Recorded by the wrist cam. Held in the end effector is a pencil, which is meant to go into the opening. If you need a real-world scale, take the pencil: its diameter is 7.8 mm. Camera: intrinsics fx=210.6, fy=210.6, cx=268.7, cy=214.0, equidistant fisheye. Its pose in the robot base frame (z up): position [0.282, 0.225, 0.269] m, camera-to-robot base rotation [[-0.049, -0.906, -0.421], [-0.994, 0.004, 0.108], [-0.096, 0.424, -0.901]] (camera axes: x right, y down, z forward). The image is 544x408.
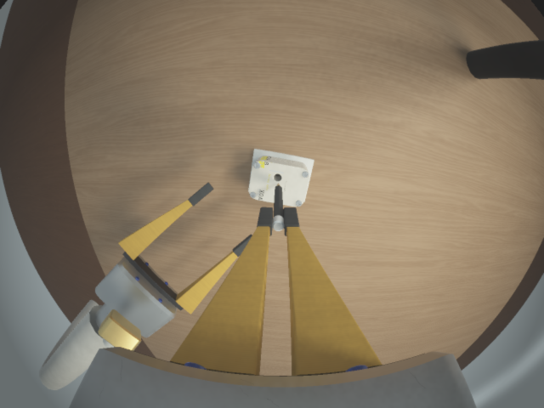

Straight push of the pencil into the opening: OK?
Not yet. Swing the pencil's back end 3.1 deg left, pivoting on its leading end. Shift the pencil 2 mm left and 6 mm to the near side. Then push it straight in.
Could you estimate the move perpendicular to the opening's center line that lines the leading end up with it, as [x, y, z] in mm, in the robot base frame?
[5.8, 0.7, 0.0]
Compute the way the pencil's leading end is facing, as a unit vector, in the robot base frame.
[0.01, 0.05, -1.00]
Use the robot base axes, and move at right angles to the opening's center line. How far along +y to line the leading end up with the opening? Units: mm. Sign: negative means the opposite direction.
+1
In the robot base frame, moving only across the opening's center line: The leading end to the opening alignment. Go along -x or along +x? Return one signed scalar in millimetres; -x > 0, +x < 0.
-6
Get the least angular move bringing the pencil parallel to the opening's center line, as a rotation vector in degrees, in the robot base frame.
[-3, 0, 0]
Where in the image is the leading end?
x=278, y=183
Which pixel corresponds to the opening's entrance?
x=277, y=177
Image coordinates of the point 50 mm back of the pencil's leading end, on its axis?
x=278, y=201
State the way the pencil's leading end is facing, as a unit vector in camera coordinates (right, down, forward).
[0.04, -0.43, 0.90]
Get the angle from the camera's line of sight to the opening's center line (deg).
15.5 deg
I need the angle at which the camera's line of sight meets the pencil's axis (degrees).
16.9 deg
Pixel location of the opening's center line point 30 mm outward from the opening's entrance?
x=275, y=186
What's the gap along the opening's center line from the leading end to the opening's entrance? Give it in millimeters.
Hard to tell at this size: about 0 to 12 mm. A closer look would settle it.
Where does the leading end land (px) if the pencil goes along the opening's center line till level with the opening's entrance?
x=278, y=183
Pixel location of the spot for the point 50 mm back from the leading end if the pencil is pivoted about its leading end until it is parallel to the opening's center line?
x=275, y=200
